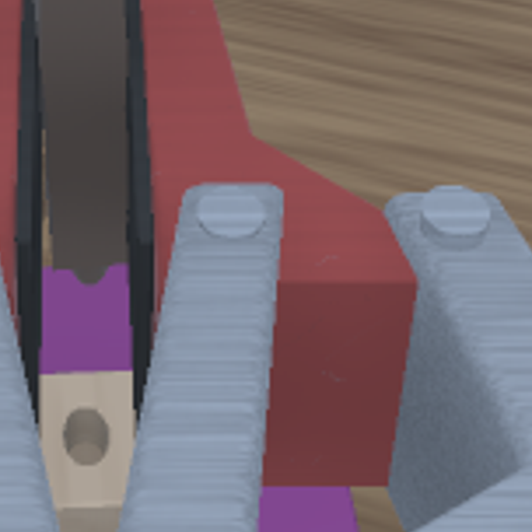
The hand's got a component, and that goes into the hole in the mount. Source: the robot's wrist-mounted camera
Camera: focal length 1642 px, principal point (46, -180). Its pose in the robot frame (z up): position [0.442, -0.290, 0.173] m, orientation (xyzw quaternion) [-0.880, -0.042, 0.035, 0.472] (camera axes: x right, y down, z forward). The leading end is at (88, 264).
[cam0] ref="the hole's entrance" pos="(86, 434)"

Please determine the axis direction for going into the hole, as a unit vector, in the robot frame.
[0.00, 0.00, -1.00]

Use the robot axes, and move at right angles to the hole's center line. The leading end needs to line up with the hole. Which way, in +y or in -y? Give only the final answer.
+y
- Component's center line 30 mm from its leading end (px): (79, 37)

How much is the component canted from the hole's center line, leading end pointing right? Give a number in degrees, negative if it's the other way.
1.0
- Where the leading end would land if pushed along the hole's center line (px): (90, 444)

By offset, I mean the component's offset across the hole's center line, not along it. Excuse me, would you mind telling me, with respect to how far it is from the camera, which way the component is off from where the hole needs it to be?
Too near the camera

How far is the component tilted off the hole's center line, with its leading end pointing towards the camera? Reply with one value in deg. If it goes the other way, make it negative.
-5.4

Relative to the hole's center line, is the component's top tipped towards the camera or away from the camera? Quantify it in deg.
Towards, 5.4 degrees
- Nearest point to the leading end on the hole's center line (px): (83, 255)

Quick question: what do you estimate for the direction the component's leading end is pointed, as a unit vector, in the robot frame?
[0.01, 0.10, -1.00]
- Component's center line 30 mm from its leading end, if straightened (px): (85, 13)

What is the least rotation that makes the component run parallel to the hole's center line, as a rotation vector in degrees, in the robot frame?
[-5, 0, 0]
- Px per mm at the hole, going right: 9.9

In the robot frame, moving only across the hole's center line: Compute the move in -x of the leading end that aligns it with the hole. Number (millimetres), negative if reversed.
1
